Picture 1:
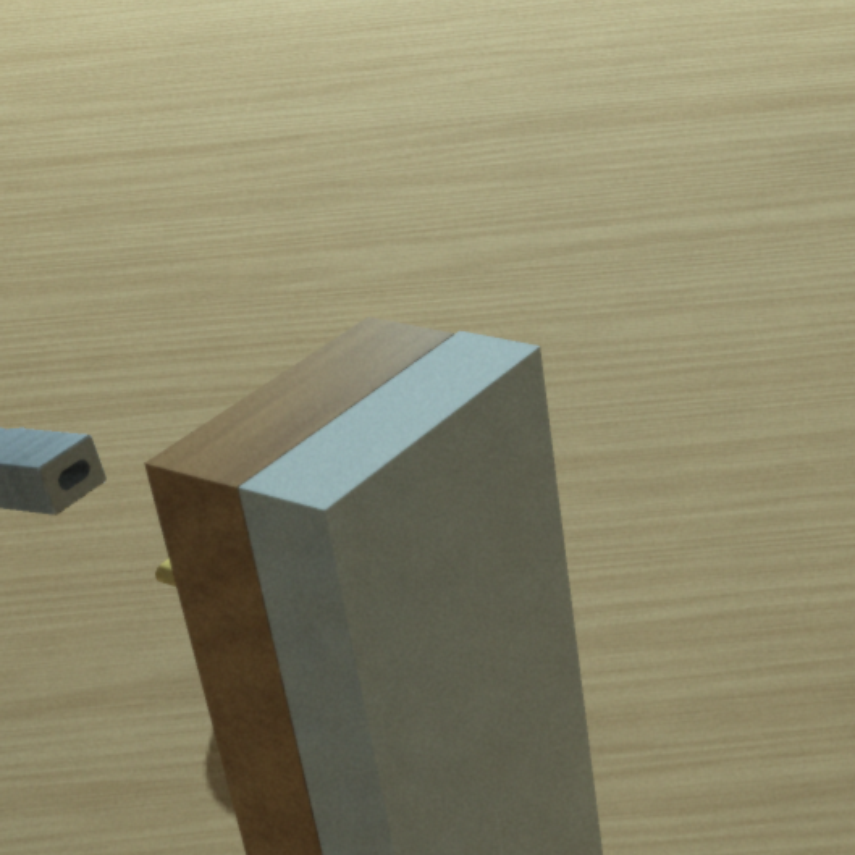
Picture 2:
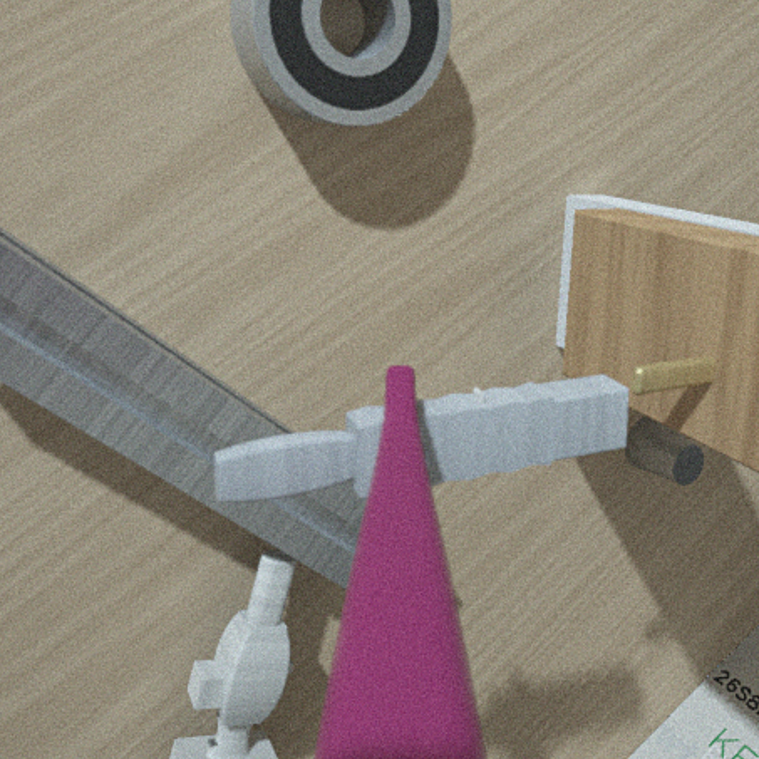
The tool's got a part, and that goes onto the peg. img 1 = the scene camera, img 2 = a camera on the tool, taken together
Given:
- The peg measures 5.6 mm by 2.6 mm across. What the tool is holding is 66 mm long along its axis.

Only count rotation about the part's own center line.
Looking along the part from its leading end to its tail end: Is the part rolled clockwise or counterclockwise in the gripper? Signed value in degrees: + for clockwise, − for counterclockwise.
0
